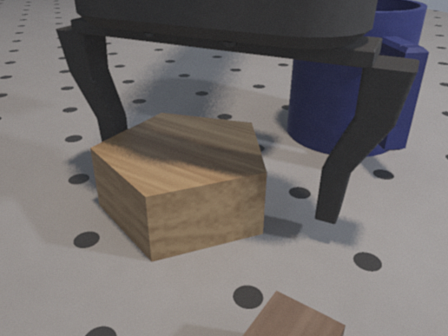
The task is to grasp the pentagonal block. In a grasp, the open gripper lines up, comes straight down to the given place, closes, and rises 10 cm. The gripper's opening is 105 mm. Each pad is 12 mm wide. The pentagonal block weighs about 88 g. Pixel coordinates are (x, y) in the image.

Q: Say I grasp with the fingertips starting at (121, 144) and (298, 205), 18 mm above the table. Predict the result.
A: It's held firmly, and lifts cleanly.
